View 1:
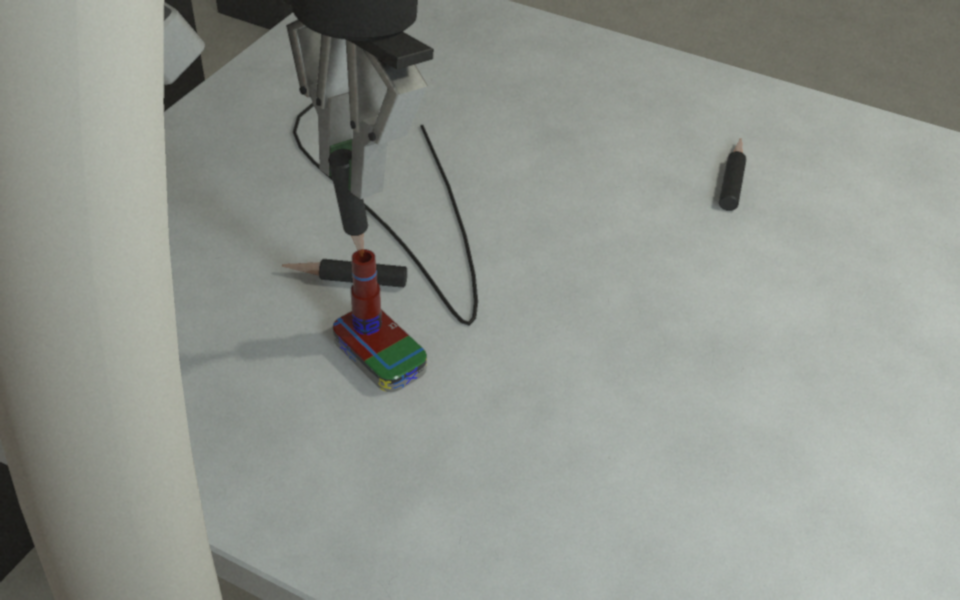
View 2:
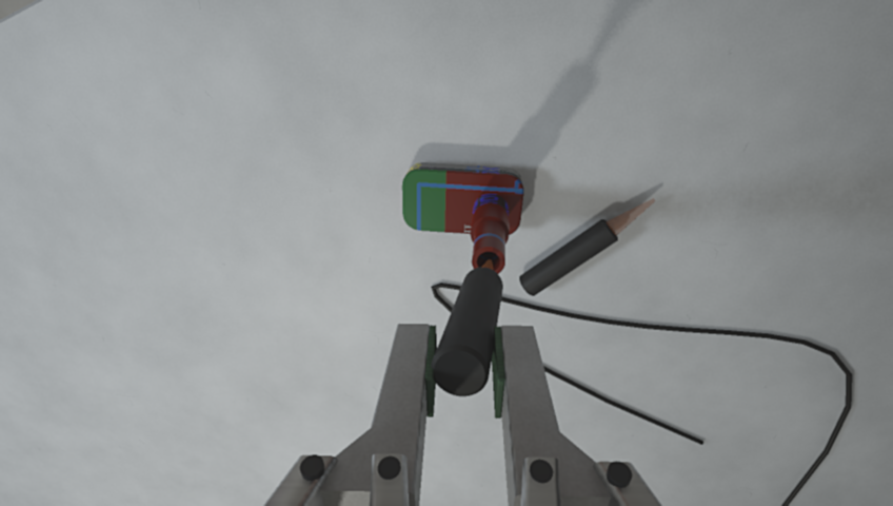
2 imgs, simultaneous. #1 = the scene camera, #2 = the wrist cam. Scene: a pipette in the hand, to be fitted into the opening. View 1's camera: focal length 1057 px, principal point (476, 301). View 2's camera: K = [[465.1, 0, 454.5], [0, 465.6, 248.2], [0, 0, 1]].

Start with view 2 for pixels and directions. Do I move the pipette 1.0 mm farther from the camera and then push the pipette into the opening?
Not yet. Tilt the pipette's back end 4 deg right and 9 deg farther from the camera, pivoting on its tip. Then make that move, and push it straight in.
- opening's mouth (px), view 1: (363, 257)
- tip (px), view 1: (361, 255)
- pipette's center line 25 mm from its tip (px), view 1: (356, 228)
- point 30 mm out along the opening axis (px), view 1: (361, 218)
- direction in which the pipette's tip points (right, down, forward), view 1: [0.04, 0.58, 0.81]
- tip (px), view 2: (489, 261)
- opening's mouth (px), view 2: (488, 261)
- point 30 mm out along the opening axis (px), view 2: (486, 301)
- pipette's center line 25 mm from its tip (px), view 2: (483, 284)
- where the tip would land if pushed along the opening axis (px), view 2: (489, 259)
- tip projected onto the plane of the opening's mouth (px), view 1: (361, 257)
